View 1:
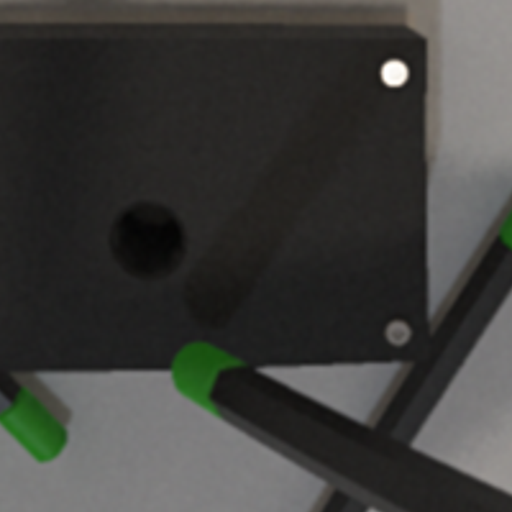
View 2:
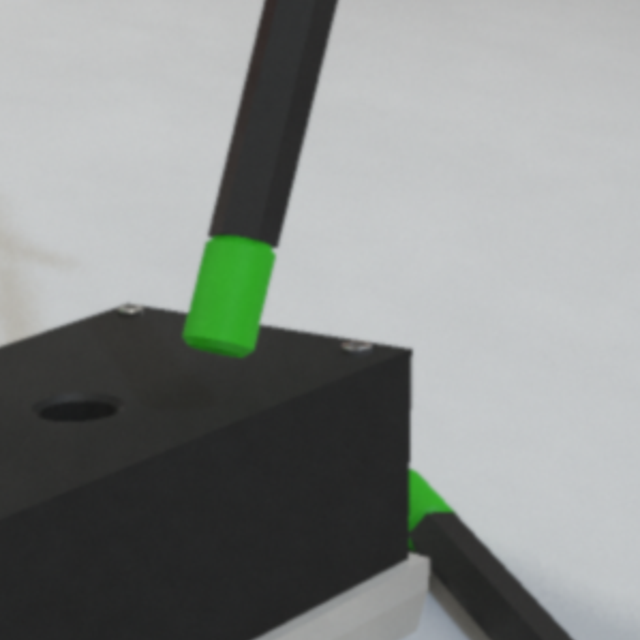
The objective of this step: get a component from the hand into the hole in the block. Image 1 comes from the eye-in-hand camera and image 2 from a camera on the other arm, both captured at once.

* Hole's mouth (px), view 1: (148, 240)
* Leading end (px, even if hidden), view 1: (195, 369)
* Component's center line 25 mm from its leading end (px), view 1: (265, 409)
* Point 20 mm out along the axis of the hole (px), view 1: (139, 271)
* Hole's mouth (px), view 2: (77, 407)
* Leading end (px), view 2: (216, 350)
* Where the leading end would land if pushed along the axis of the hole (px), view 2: (217, 417)
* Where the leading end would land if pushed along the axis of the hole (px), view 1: (197, 351)
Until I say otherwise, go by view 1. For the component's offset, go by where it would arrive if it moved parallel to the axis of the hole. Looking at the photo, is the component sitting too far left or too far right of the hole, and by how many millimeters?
Too far right, 11 mm
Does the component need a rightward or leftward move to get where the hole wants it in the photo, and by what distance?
Leftward, 11 mm
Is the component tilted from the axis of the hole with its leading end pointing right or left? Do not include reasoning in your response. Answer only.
Left
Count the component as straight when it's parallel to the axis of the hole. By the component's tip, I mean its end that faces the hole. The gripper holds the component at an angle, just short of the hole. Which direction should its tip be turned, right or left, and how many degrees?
Right, 25 degrees
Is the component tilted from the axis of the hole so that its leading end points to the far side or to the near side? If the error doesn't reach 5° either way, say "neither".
Far side
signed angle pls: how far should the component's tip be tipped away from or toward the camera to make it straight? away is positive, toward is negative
-9°
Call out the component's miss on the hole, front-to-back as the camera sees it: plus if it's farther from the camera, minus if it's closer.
+17 mm
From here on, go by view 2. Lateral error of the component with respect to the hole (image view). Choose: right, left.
Right
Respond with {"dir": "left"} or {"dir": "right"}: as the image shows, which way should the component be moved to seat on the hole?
{"dir": "left"}
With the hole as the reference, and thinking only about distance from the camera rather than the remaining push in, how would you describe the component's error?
Closer to the camera than the target
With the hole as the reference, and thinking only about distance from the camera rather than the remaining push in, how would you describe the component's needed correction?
Further from the camera
